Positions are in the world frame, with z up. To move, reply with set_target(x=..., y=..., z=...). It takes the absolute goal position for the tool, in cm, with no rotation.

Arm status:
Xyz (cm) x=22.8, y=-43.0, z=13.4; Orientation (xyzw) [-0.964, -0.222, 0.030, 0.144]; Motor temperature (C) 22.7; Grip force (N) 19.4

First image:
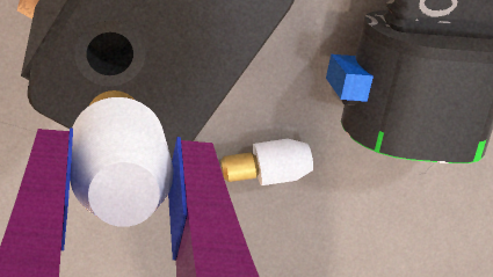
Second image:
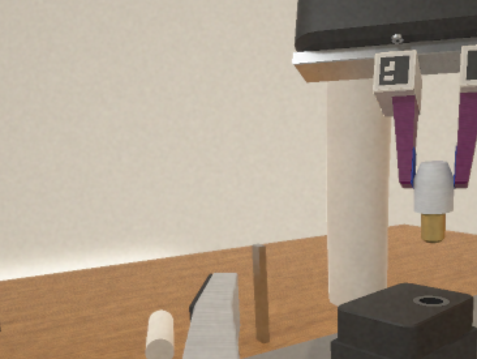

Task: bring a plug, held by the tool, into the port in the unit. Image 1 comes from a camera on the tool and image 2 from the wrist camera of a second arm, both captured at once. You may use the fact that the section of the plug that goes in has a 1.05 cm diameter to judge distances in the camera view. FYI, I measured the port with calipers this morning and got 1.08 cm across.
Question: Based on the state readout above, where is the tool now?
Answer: x=22.8, y=-43.0, z=13.4
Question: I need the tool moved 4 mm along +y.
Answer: set_target(x=22.8, y=-42.6, z=13.4)
